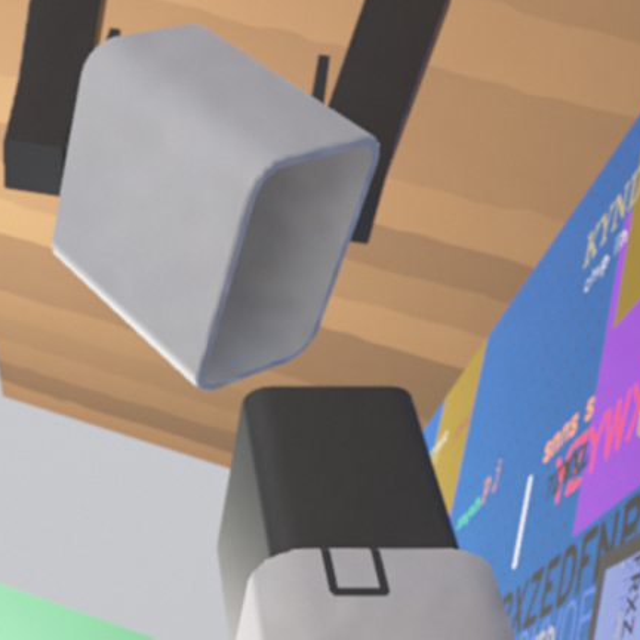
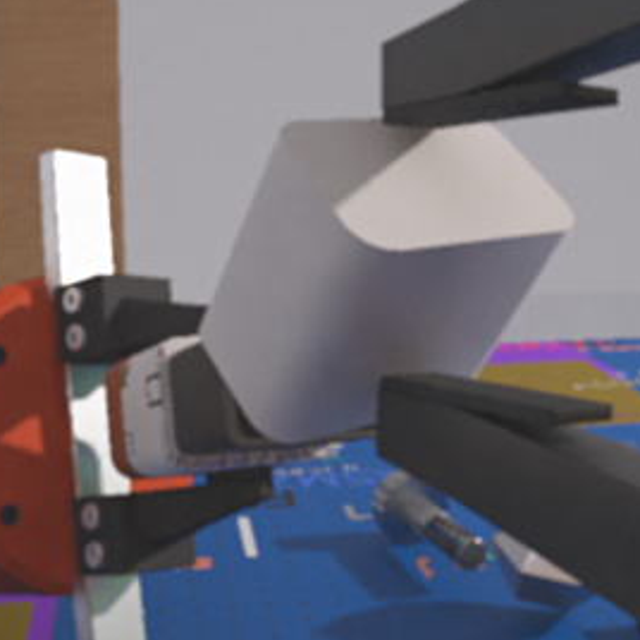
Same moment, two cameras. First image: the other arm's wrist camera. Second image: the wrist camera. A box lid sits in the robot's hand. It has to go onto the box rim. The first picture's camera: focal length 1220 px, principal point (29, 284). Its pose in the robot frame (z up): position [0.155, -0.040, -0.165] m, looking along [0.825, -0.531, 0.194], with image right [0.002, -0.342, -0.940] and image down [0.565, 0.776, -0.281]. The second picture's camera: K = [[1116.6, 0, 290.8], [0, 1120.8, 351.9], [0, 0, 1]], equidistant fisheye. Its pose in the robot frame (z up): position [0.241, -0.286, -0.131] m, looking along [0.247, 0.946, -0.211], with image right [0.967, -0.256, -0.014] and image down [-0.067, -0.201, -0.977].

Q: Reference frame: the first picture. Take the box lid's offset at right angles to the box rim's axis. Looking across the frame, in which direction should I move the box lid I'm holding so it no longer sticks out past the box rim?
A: To the left.
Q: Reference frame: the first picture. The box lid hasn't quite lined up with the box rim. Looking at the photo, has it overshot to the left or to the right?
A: It has overshot to the right.
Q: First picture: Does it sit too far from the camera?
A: No.
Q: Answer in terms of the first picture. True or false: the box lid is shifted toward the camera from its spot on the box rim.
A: True
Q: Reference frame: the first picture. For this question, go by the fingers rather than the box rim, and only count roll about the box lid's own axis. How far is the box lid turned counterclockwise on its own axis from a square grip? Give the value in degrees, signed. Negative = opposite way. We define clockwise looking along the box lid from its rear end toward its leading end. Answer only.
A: +9
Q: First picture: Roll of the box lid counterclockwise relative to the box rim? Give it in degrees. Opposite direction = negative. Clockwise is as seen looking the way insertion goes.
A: +10
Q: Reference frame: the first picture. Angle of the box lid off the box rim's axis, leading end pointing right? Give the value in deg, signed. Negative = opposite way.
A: +32
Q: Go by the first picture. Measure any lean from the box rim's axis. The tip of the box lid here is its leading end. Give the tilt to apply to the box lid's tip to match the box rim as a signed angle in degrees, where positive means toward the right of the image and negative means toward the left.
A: -32°
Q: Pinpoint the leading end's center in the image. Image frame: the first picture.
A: (286, 269)
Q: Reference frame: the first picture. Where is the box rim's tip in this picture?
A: (308, 479)
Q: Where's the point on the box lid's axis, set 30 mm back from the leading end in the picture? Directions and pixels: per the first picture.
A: (146, 158)
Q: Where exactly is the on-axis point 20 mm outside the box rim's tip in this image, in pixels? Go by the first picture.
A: (282, 360)
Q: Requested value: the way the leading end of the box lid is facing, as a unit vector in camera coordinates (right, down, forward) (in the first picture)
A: [0.56, 0.55, -0.62]
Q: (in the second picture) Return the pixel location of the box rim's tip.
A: (313, 382)
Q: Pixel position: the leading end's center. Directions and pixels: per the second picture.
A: (336, 361)
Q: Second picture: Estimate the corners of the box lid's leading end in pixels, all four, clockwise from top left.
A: (187, 320), (392, 288), (475, 399), (267, 451)
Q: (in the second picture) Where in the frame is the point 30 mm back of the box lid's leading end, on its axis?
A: (421, 199)
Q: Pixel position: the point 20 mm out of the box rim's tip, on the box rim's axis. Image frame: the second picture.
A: (375, 365)
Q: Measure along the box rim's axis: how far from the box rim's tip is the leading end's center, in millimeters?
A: 26.5 mm
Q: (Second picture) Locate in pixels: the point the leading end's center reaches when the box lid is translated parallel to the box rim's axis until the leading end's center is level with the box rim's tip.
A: (256, 386)
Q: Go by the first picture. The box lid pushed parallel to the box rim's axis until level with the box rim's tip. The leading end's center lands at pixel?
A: (322, 422)
